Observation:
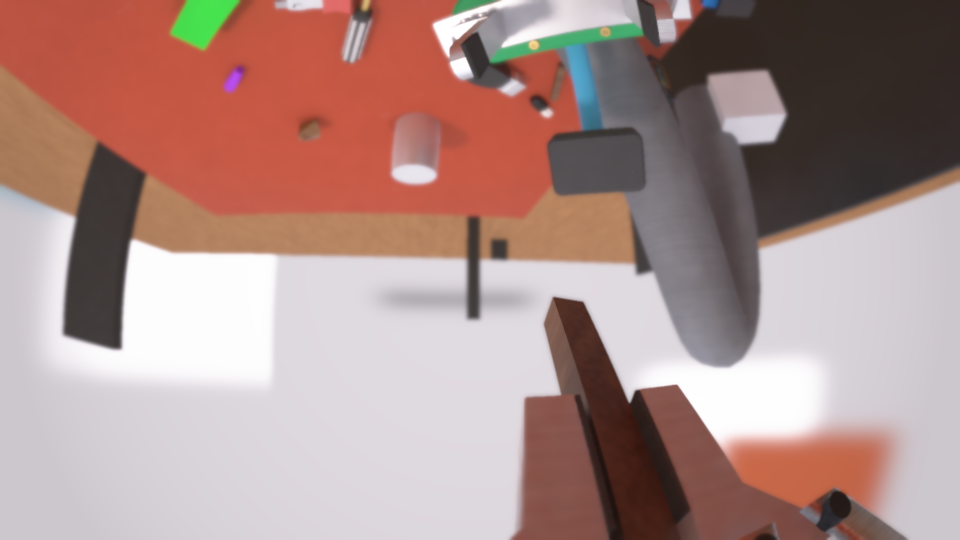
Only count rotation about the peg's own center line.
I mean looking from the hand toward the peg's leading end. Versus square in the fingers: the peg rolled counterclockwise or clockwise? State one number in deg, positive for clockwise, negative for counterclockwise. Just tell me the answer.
11
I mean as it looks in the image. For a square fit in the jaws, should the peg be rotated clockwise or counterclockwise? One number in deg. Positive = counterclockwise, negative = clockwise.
11
